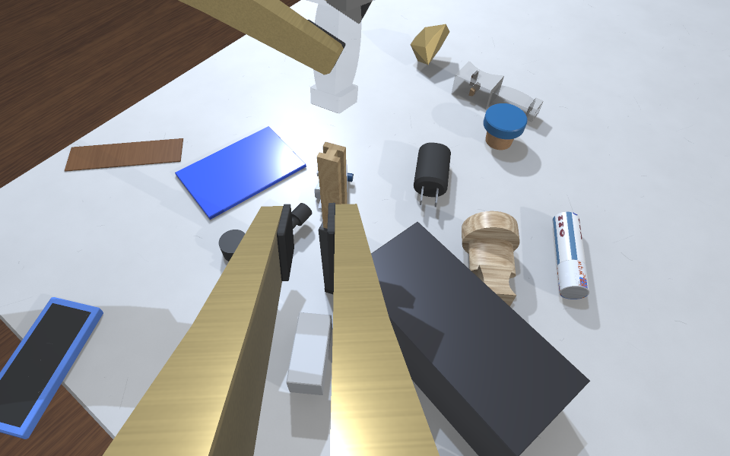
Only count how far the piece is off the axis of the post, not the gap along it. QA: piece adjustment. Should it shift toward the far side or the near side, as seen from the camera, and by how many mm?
Near side, 1.9 mm

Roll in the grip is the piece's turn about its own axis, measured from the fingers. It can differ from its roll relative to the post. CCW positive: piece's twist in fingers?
-11.5°

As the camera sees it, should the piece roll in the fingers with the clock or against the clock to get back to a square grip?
against the clock

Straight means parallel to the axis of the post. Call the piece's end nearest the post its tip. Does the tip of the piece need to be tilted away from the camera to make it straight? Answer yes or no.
yes

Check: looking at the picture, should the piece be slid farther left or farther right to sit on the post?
Farther left

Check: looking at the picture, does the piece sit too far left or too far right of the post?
Too far right

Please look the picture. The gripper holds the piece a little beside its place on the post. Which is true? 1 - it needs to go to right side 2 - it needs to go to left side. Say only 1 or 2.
2

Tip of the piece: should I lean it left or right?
Right.

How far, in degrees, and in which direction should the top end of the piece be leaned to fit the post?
5.6° to the left

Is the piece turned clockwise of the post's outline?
Yes.
